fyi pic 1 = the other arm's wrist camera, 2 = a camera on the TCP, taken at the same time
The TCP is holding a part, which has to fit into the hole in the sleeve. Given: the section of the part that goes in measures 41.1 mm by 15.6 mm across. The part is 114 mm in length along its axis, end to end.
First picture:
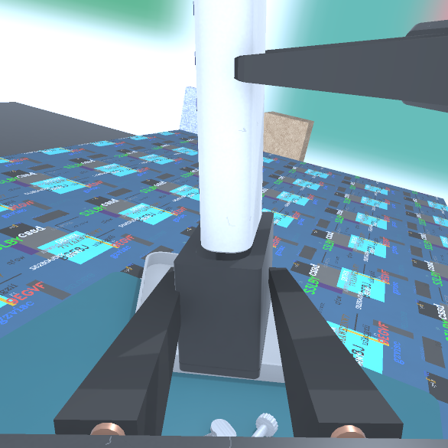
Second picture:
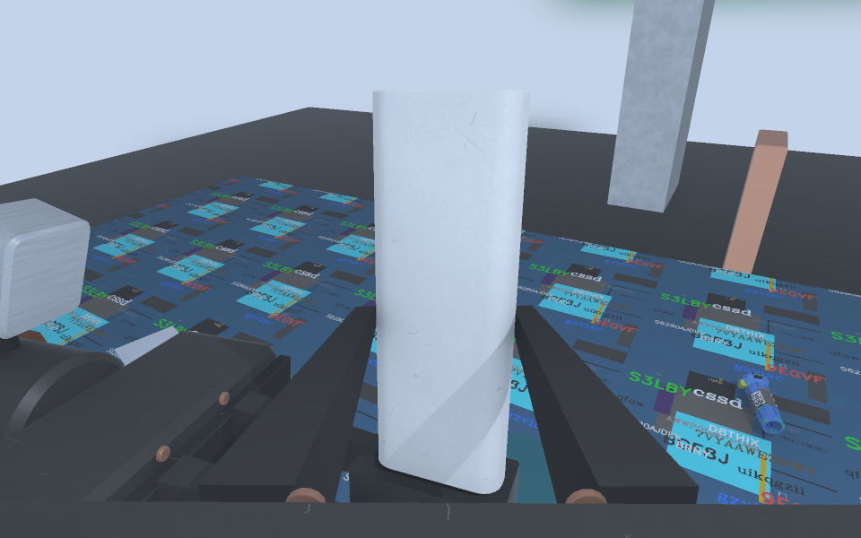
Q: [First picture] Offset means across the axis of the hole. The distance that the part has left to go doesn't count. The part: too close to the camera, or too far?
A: Too far

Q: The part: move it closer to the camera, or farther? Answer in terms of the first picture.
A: Closer

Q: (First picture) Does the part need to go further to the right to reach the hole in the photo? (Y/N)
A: N

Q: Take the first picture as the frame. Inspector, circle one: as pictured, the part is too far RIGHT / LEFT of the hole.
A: Right

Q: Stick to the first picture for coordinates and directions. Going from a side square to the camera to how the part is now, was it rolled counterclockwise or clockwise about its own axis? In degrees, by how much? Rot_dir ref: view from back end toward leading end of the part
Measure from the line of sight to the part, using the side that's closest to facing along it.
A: 9° clockwise

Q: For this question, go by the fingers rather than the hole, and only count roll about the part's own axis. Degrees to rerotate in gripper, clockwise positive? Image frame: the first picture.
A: -20°

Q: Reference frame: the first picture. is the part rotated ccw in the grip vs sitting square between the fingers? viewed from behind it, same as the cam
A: no

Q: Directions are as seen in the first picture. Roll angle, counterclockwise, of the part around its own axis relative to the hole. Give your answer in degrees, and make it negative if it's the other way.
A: 0

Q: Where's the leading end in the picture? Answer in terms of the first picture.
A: (234, 229)

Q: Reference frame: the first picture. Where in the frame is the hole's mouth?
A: (230, 234)

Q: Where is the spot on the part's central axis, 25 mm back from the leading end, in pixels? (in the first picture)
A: (233, 154)

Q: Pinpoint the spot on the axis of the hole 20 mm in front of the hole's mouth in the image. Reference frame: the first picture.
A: (230, 174)

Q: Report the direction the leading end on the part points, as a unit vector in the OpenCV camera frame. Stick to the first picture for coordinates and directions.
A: [0.01, 0.94, 0.35]

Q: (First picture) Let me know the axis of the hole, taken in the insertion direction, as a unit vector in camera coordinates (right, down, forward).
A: [0.01, 0.94, 0.35]

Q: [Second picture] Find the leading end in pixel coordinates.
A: (440, 466)

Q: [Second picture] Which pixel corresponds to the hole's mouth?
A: (434, 465)

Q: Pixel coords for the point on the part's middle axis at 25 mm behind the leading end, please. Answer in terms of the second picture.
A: (441, 397)

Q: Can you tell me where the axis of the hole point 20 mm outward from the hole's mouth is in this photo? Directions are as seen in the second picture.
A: (435, 411)

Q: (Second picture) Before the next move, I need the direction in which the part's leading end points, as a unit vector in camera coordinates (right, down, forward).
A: [-0.01, 0.96, 0.28]

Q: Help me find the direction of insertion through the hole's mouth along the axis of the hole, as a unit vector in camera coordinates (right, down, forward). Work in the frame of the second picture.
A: [-0.01, 0.96, 0.28]

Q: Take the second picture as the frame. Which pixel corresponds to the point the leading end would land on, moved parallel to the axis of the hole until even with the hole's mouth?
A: (440, 468)

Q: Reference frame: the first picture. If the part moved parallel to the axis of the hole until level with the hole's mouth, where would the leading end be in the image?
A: (234, 231)

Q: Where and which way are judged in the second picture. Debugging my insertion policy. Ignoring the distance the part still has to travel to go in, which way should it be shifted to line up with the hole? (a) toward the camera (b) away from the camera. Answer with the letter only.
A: b

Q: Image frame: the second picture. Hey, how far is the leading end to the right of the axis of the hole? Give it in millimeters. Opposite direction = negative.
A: 1.8

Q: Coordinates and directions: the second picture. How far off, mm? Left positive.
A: -1.8 mm
